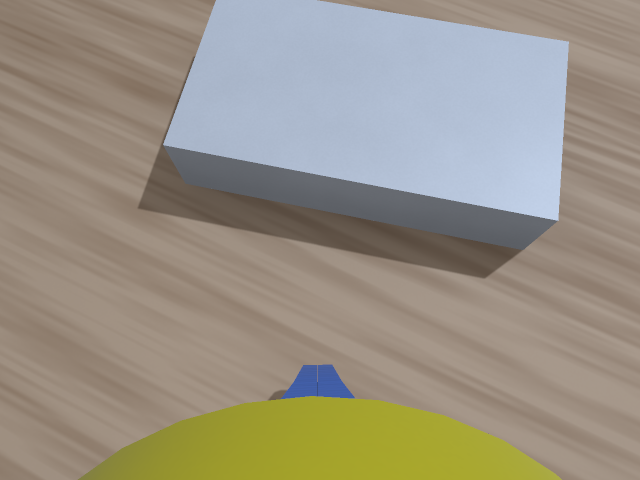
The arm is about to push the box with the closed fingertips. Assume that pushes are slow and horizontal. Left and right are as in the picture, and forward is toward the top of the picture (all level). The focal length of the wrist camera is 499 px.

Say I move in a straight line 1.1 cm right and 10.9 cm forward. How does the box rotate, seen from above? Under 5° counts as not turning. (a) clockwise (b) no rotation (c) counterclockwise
a

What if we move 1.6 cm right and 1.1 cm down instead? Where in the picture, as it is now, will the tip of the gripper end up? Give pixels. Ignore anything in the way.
(366, 376)

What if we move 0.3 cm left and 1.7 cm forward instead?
(308, 319)
